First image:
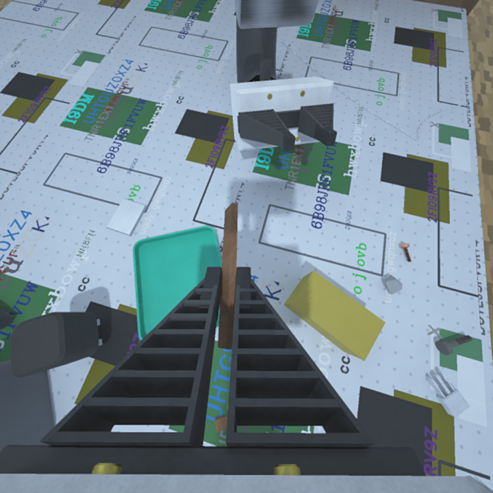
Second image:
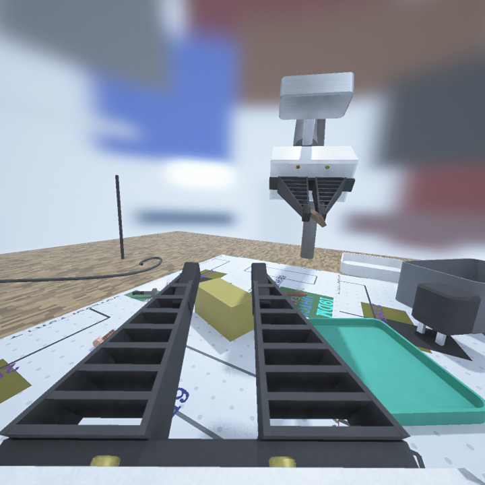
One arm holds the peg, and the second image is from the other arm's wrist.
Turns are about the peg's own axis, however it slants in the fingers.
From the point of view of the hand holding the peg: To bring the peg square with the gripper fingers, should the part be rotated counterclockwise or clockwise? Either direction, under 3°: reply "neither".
counterclockwise
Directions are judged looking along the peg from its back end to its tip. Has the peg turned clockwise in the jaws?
yes
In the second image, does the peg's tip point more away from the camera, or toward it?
toward
